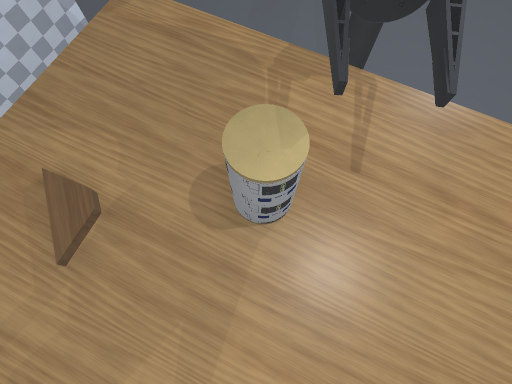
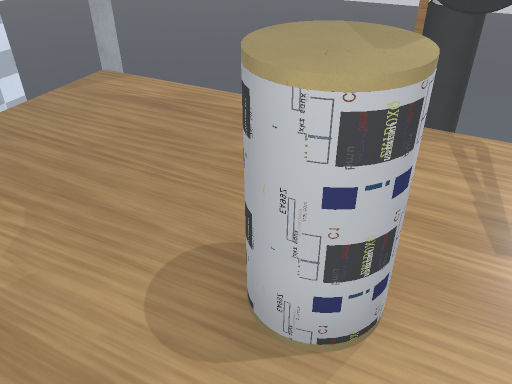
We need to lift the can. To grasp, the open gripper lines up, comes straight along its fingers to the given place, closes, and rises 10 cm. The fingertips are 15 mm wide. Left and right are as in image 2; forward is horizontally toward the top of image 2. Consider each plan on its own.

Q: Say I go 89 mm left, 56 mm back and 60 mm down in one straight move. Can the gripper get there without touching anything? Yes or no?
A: No

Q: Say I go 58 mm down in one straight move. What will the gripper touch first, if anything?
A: Nothing

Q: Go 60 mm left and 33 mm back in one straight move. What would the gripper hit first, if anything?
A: Nothing

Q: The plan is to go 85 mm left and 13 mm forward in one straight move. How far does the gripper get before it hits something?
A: All the way
